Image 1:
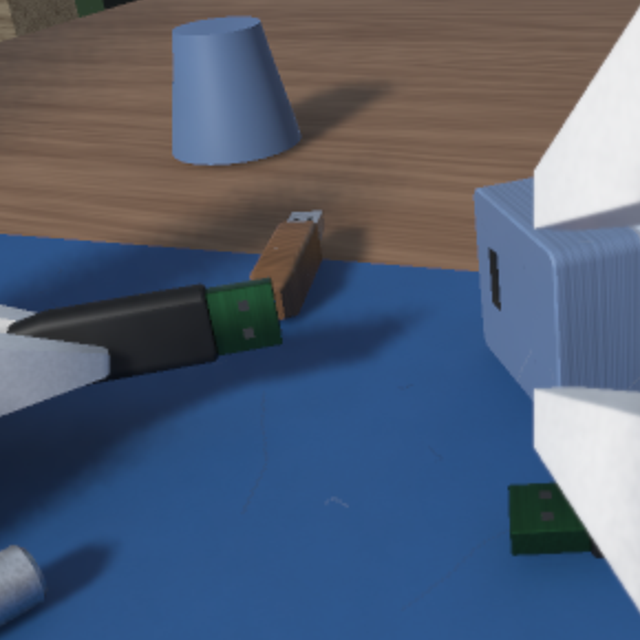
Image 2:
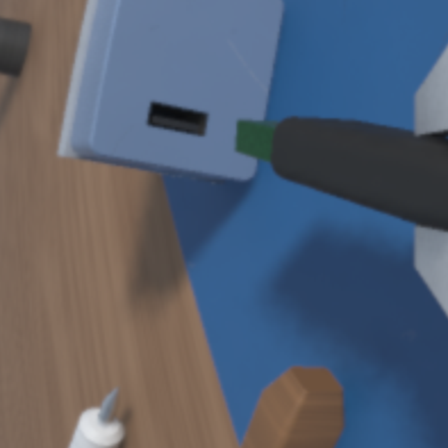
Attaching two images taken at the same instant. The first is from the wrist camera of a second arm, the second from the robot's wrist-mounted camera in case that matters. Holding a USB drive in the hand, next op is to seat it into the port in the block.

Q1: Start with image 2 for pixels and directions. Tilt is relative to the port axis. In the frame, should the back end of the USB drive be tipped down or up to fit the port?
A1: up
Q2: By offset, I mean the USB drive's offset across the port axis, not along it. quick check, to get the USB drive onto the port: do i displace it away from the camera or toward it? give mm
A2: away from the camera, 2 mm
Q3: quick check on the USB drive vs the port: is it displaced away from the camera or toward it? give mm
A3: toward the camera, 2 mm
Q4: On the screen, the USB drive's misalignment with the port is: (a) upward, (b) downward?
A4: (b) downward
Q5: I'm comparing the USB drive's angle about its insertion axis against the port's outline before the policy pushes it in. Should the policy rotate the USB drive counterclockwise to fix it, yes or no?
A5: No.
